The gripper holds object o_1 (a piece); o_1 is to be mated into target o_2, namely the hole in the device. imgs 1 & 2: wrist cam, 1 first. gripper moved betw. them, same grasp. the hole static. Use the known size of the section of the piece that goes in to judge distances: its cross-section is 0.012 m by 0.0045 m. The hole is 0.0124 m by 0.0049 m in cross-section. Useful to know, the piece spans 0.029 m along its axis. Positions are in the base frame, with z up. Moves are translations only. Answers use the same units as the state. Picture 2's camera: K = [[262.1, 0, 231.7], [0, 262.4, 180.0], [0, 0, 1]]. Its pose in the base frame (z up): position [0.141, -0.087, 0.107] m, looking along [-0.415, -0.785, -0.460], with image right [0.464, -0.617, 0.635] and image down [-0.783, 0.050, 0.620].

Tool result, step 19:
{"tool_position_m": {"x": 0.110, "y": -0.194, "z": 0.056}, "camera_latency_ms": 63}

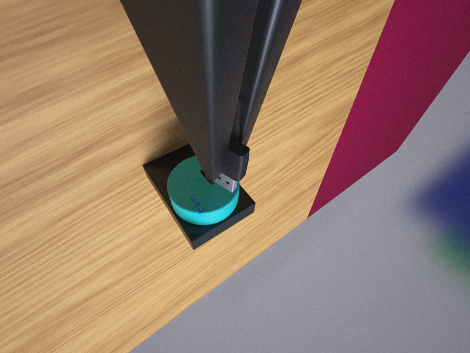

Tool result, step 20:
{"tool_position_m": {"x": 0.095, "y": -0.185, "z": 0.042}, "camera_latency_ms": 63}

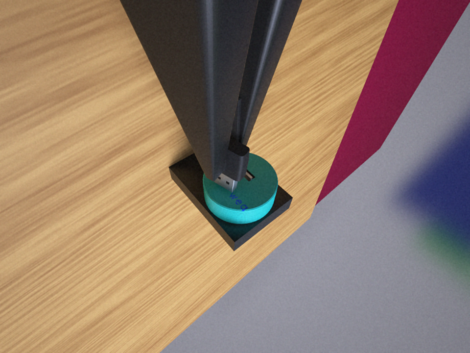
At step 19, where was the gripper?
{"x": 0.110, "y": -0.194, "z": 0.056}

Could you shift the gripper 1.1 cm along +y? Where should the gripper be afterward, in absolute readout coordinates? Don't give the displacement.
{"x": 0.095, "y": -0.174, "z": 0.042}
